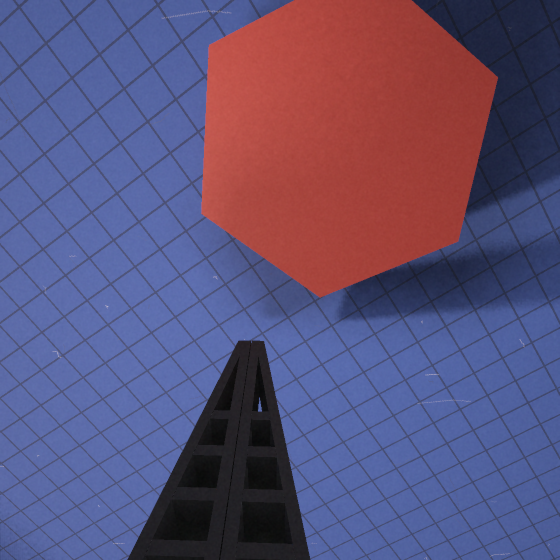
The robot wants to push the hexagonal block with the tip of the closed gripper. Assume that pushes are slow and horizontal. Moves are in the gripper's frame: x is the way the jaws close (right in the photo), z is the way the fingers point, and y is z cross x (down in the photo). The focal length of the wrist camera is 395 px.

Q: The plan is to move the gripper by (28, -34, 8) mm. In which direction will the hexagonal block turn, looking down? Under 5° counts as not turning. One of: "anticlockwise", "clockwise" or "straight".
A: anticlockwise

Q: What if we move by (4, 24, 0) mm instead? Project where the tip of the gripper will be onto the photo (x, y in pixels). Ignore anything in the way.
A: (265, 416)
